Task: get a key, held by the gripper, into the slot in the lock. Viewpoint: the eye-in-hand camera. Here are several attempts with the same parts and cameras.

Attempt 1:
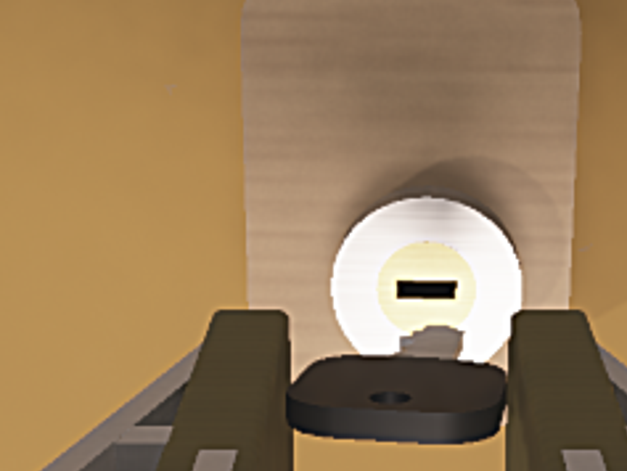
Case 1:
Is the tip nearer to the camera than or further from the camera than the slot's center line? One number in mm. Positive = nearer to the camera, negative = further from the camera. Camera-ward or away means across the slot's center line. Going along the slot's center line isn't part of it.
-0.3
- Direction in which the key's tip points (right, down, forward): [0.16, -0.15, 0.98]
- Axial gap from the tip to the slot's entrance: 15.2 mm

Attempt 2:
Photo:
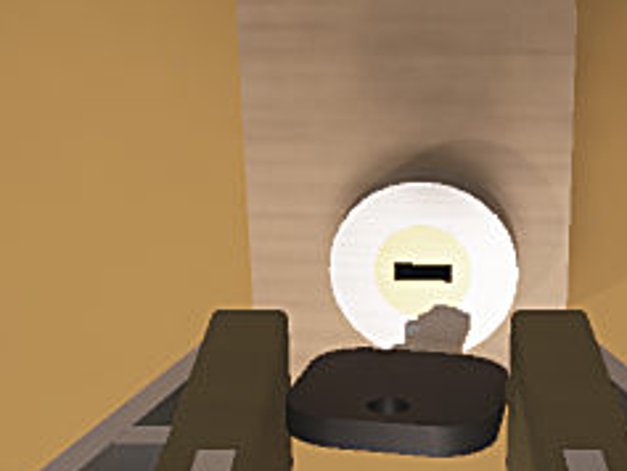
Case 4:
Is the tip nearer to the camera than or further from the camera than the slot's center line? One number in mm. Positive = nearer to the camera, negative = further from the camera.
2.4
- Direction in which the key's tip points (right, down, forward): [0.18, -0.24, 0.95]
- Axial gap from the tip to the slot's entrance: 17.2 mm

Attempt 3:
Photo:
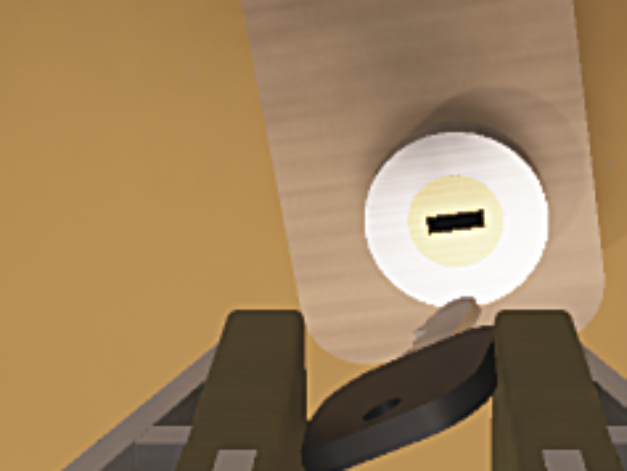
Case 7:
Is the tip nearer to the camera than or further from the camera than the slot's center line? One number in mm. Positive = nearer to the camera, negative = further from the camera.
-3.3
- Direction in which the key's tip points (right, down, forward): [0.22, -0.26, 0.94]
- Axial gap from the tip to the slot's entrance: 23.8 mm

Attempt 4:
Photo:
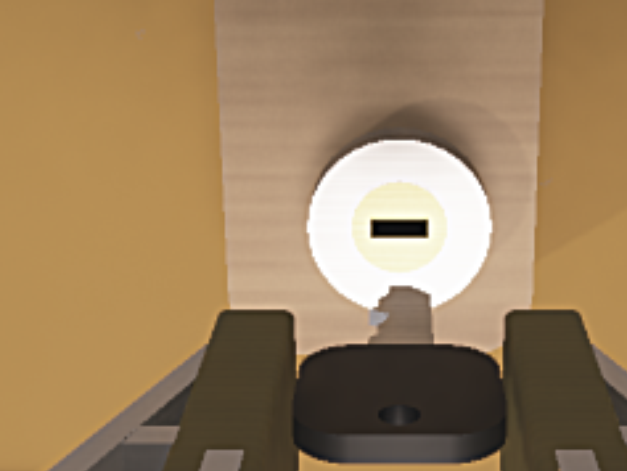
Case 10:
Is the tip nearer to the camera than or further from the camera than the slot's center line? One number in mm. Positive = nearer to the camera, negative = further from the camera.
0.0
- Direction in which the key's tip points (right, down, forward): [0.00, -0.33, 0.94]
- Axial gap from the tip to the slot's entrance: 23.8 mm
